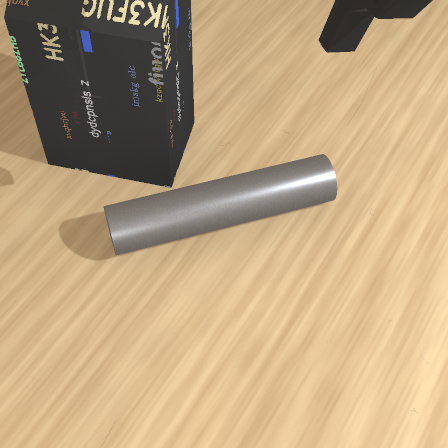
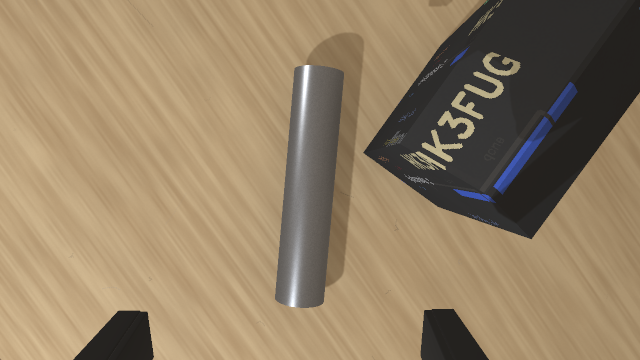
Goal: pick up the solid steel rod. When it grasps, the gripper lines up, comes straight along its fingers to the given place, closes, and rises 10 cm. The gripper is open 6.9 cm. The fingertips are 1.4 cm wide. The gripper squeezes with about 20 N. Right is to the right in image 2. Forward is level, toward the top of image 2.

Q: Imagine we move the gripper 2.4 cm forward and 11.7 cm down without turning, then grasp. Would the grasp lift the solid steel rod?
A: No
